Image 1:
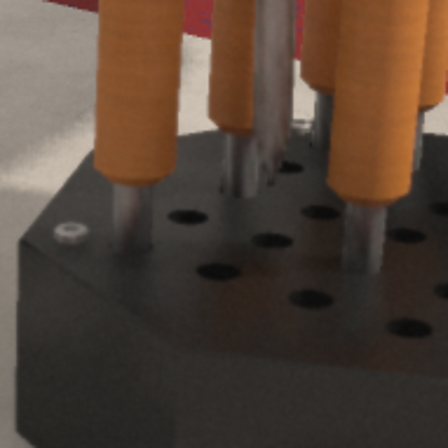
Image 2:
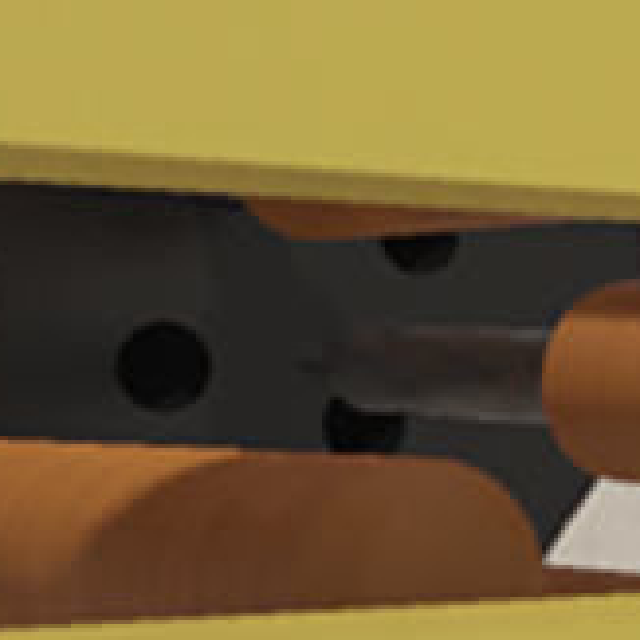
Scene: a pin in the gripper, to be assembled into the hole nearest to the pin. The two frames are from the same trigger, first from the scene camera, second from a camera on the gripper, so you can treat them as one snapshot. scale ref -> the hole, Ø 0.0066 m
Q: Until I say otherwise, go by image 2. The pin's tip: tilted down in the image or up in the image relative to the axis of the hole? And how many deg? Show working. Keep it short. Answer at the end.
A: Tip at [305, 363]
30 mm back along its center line: [553, 377]
If it were straight, that would be at [544, 360]
The difference has a component of 17.1 px down in the image
At about 16.34 px/mm, that's 17.1 / 16.34 = 1.0 mm
Its tail end leans asin(1.0 / 30) = 2° that way, so its tip points up in the image
So: 2 degrees up
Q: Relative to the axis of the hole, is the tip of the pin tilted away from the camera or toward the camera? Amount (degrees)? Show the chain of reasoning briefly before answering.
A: If it were straight, the pin would be seen about 26° from end-on
It's seen about 27° from end-on
Its tail end leans 27 - 26 = 1° away from the camera, so its tip points toward the camera
So: 1 degree toward
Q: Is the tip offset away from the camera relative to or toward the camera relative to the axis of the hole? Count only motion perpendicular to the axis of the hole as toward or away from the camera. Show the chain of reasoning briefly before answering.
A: Image 2: tip at [305, 363], hole at [164, 367]
Image 1: tip at [270, 185], hole at [272, 240]
Let g be the gap along the axis, d the offset away from image 2's camera, and s the offset downward in image 2
s ≈ -0.2 mm
In image 2 it looks 8.7 mm out along the axis: 0.4 g + 0.92 d = 8.7
In image 1 it looks 8.1 mm out along the axis: 0.93 g - 0.37 d + 0.08 s = 8.1
Solving: g = 10.6 mm, d = 4.8 mm
So: Away
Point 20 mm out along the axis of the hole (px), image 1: [281, 116]
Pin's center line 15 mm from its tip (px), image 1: [273, 89]
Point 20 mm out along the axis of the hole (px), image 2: [301, 366]
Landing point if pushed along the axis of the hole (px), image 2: [234, 363]
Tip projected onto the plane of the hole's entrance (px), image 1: [265, 252]
